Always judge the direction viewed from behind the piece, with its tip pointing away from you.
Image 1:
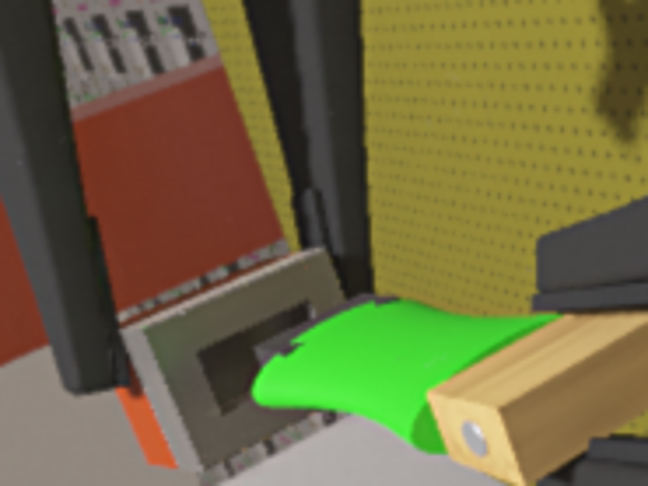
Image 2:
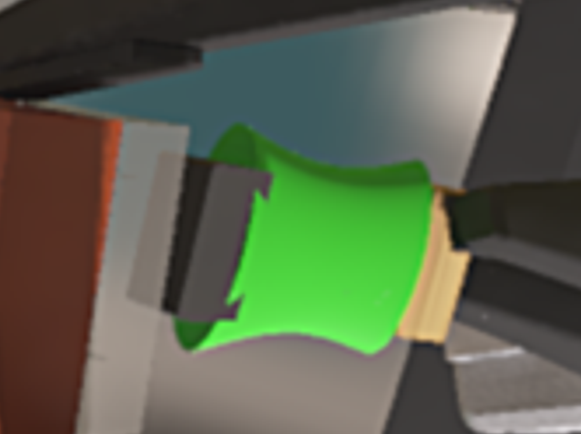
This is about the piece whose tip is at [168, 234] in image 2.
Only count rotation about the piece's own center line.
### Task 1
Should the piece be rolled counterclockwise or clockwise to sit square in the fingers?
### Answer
Clockwise

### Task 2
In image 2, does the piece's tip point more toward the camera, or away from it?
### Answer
Toward

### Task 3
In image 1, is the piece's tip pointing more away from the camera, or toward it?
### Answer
Away
